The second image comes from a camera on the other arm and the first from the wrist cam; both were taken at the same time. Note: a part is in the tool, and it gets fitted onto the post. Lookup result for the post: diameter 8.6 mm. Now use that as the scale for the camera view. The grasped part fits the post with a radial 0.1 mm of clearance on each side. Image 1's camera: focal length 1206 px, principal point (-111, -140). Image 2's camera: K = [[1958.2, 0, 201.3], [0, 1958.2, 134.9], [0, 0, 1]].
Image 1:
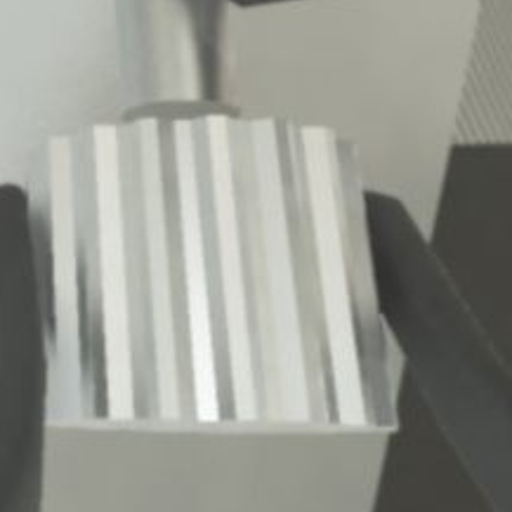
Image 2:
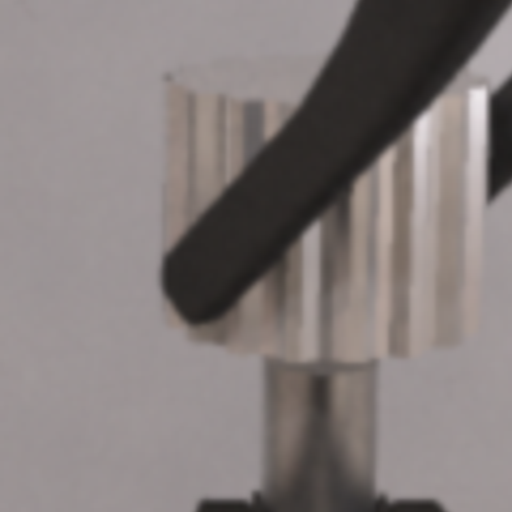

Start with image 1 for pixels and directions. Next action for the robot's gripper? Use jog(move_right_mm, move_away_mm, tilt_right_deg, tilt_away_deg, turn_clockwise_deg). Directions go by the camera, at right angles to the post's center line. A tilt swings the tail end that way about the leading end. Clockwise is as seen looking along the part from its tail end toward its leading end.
jog(-0.1, 0.1, 0, 0, 0)
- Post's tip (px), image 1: (180, 115)
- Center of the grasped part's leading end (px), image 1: (185, 158)
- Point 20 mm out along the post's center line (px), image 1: (206, 413)
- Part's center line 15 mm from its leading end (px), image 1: (205, 383)
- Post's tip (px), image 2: (320, 356)
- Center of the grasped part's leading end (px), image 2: (321, 315)
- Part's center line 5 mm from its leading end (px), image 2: (322, 249)
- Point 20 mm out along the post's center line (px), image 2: (325, 88)
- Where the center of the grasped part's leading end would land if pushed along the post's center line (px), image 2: (320, 357)
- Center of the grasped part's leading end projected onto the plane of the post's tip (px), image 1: (182, 115)

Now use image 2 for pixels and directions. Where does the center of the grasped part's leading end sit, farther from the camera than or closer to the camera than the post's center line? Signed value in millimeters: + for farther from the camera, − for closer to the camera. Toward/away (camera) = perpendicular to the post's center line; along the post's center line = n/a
0
